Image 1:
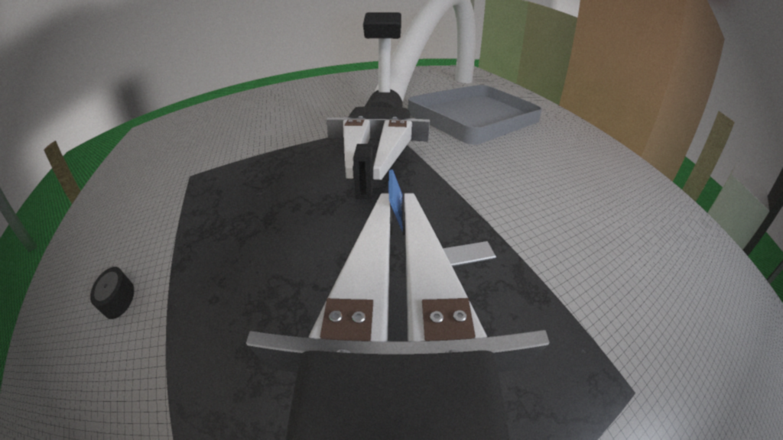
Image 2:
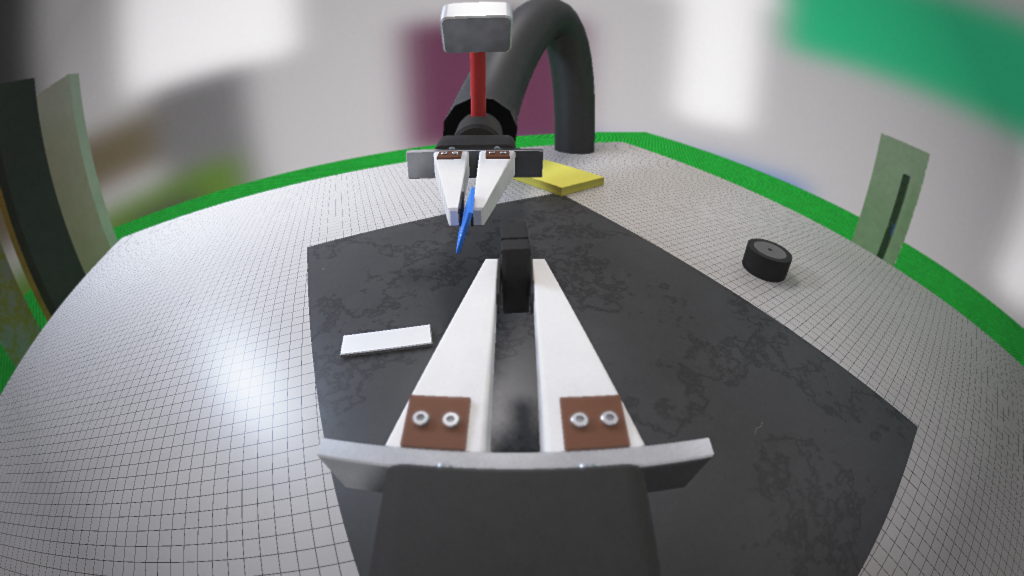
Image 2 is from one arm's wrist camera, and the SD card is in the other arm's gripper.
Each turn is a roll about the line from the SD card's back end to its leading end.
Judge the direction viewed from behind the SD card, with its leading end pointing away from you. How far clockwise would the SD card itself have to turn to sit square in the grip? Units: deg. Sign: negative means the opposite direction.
18

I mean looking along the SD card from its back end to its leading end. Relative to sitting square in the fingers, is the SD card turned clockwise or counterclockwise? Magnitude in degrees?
counterclockwise, 18°
